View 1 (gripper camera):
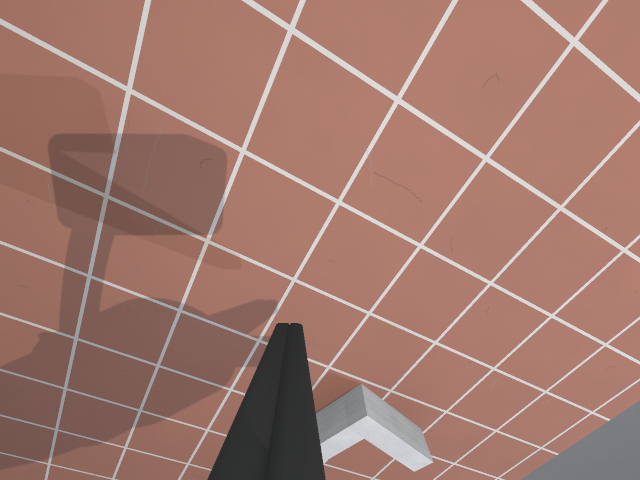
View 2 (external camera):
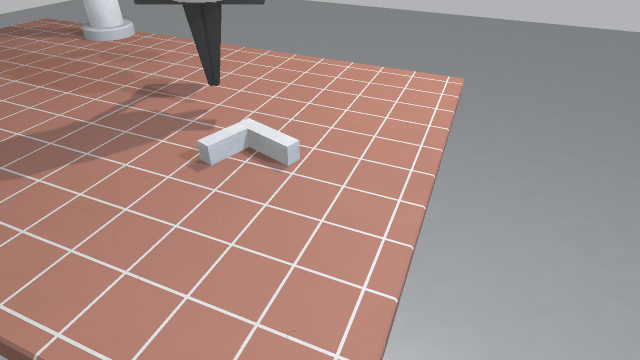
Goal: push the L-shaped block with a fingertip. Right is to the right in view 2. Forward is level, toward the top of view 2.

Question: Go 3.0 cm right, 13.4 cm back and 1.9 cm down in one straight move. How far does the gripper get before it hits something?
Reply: About 10.1 cm
